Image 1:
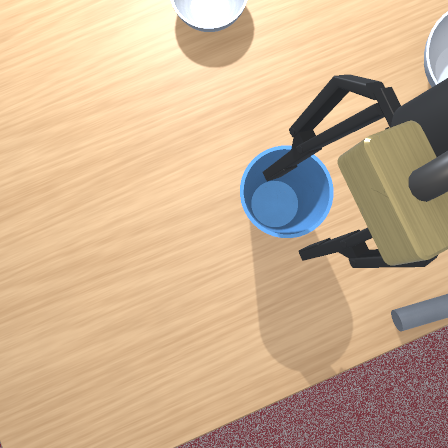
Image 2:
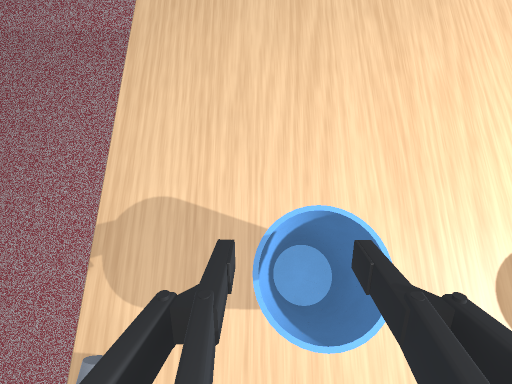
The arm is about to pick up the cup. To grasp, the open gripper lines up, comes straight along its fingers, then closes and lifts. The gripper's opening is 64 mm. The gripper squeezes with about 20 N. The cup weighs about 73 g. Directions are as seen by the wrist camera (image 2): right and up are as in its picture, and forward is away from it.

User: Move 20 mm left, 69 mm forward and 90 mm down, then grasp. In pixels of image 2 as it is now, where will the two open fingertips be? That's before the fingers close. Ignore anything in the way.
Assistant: (217, 346) and (297, 346)

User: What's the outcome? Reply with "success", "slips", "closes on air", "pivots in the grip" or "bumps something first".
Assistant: closes on air

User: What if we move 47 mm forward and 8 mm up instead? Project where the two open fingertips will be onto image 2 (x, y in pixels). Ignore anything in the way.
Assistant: (240, 227) and (329, 228)

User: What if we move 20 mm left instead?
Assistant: (199, 253) and (316, 253)

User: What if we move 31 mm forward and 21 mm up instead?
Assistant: (238, 211) and (335, 211)

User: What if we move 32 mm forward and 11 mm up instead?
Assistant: (238, 226) and (335, 226)
